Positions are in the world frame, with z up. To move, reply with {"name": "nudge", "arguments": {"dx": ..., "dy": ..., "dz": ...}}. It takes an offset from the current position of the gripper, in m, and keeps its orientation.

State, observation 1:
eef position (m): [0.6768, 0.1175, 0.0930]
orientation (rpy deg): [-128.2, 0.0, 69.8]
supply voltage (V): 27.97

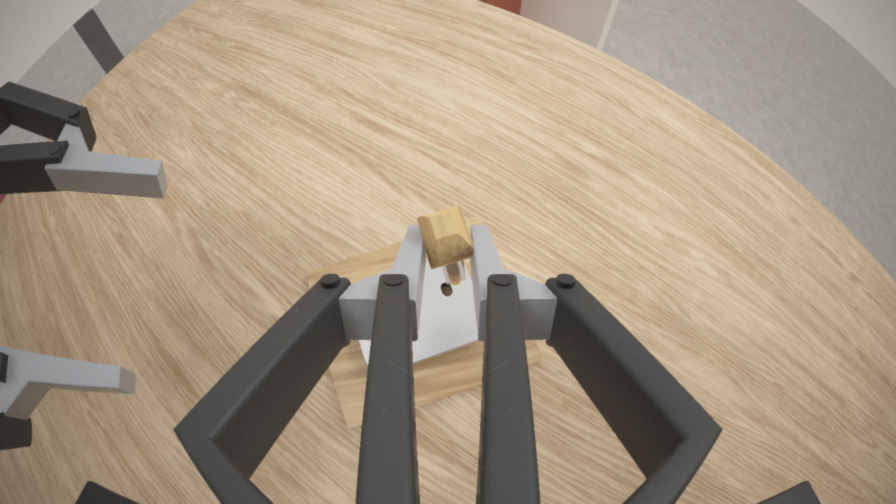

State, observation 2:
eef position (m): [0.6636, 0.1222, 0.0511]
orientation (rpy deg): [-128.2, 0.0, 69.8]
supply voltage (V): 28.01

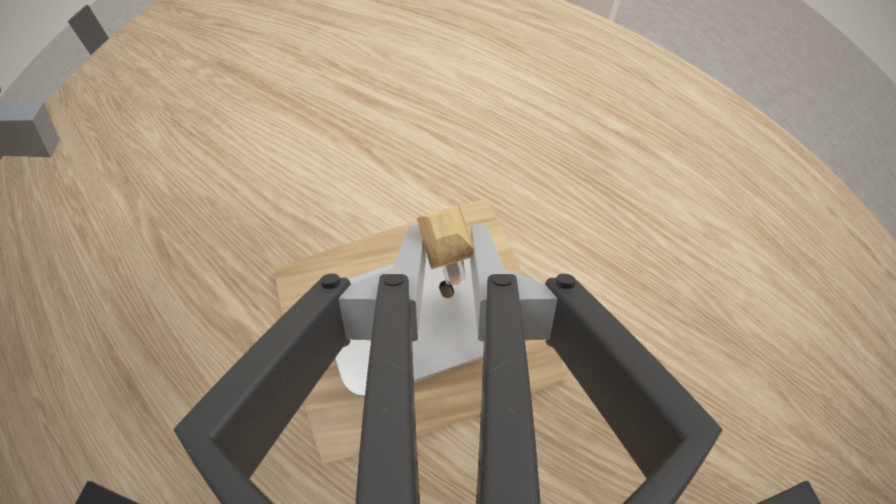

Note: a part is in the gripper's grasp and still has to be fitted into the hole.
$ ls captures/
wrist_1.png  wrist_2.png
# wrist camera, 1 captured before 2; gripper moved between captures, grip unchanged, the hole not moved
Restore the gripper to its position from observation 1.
{"name": "nudge", "arguments": {"dx": 0.0132, "dy": -0.0047, "dz": 0.0419}}
